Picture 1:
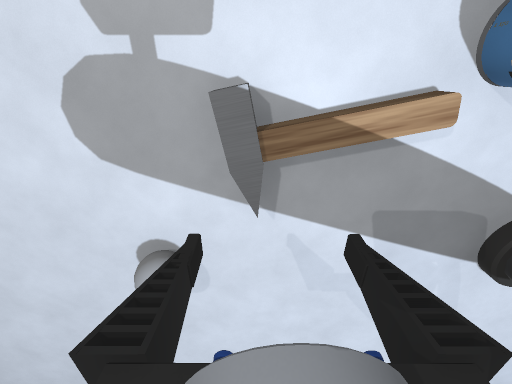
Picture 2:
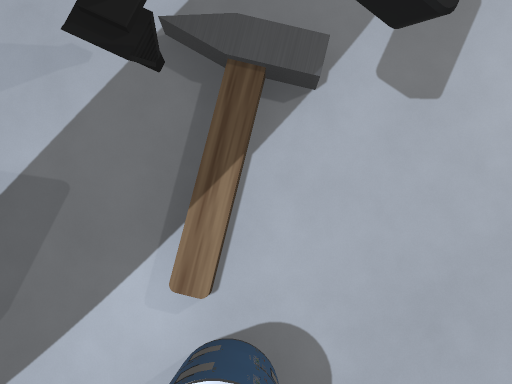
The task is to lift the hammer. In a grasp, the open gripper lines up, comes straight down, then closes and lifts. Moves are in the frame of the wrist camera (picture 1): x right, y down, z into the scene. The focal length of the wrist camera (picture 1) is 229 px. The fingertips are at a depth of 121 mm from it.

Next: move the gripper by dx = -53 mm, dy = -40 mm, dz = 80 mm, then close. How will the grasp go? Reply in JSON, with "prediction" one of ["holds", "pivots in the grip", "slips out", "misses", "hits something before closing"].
{"prediction": "hits something before closing"}

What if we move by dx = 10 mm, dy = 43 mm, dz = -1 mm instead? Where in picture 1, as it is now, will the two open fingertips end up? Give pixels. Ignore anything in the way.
[219, 326] and [364, 326]

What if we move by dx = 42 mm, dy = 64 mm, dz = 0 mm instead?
[280, 365] and [423, 365]

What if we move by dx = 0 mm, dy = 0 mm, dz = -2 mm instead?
[201, 244] and [346, 245]

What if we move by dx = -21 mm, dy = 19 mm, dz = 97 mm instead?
[203, 241] and [283, 241]

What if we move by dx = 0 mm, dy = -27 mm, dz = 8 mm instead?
[205, 193] and [340, 194]

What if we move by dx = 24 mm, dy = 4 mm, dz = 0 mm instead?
[247, 252] and [390, 252]

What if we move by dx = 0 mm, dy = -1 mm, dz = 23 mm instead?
[210, 234] and [331, 235]
